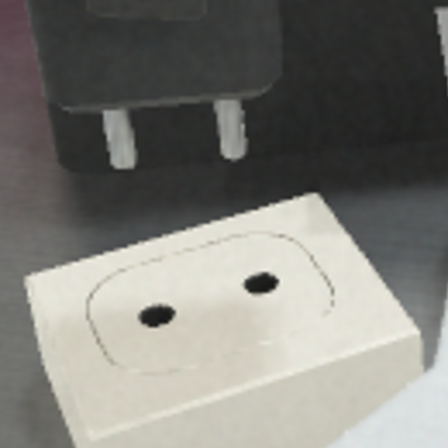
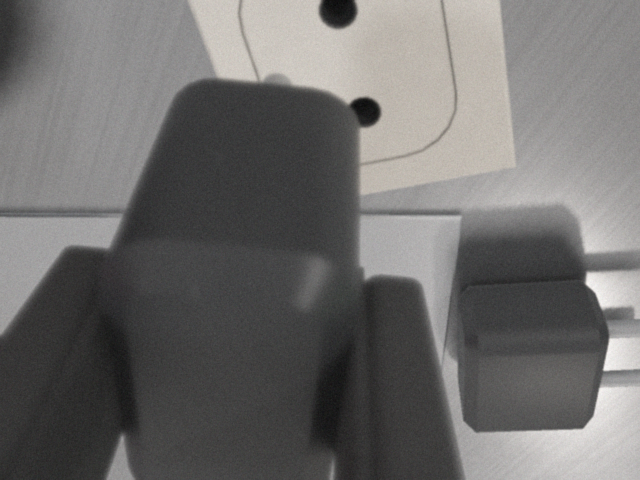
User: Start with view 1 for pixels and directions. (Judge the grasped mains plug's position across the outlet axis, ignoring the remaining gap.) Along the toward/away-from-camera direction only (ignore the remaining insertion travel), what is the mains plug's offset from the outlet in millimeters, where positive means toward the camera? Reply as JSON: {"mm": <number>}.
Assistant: {"mm": -11.0}
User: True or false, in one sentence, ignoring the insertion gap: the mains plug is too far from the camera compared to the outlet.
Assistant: True, it is too far from the camera.
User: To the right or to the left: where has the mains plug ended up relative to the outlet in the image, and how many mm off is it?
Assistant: To the left, 1.5 mm
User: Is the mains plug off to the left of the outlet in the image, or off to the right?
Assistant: It's off to the left.
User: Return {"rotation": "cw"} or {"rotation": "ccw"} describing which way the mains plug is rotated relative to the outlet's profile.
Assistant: {"rotation": "cw"}
